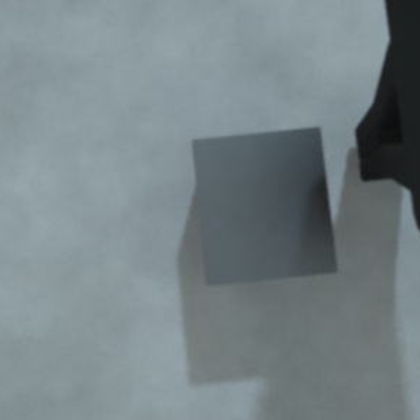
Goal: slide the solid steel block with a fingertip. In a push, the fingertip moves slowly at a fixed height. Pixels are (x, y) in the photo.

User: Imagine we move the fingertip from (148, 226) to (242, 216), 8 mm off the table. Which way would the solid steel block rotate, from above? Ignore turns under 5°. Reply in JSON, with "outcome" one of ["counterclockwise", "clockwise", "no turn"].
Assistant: {"outcome": "no turn"}
